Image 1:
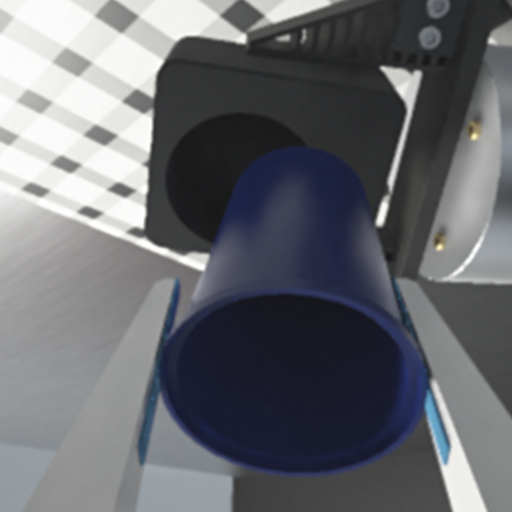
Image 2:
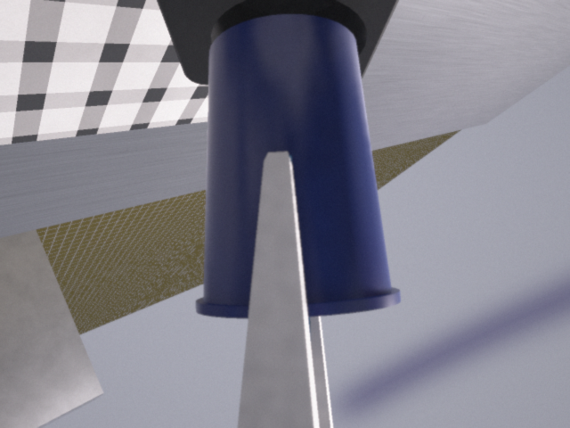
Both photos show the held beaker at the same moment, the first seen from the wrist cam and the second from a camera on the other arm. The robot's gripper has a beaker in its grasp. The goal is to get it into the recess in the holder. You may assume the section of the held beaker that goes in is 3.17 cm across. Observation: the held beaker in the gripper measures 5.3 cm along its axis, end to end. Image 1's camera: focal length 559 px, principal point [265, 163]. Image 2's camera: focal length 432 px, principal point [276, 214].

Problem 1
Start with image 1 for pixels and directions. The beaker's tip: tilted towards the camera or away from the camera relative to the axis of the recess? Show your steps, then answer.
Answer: If it were straight, the beaker would be seen about 30° from end-on
It's seen about 32° from end-on
Its rear end leans 32 - 30 = 2° away from the camera, so its tip points towards the camera
Final answer: Towards

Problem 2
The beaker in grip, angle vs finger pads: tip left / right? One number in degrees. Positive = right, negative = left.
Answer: 5

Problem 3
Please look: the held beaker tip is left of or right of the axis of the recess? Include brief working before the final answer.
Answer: Tip at [299, 206], recess at [241, 184]
Gap along the axis ≈ 11.0 mm
Pushed straight in, it lands at [297, 185]
Its miss has a component of 55.4 px right
Scale that way ≈ 3.93 px/mm
Offset = 55.4 / 3.93 = 14.1 mm
Final answer: Right

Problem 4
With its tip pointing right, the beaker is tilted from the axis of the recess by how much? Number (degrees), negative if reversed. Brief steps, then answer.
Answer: Tip at [299, 206]
50 mm back along its center line: [291, 375]
If it were straight, that would be at [317, 364]
The difference has a component of 25.5 px left
At about 6.37 px/mm, that's 25.5 / 6.37 = 4.0 mm
Its rear end leans asin(4.0 / 50) = 5° that way, so its tip points right
Final answer: 5

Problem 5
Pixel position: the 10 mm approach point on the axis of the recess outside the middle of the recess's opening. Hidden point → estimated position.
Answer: [240, 204]

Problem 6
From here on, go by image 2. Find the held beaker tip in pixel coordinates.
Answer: [282, 54]

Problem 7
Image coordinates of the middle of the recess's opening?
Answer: [288, 44]

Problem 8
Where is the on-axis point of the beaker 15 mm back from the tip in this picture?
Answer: [286, 121]

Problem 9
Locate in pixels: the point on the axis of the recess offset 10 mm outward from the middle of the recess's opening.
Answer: [288, 80]

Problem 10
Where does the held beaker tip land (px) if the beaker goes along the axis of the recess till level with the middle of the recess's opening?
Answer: [282, 8]

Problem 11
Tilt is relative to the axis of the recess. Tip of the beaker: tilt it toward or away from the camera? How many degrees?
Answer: Away, 4°

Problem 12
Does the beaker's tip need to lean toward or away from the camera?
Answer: It needs to lean away from the camera.
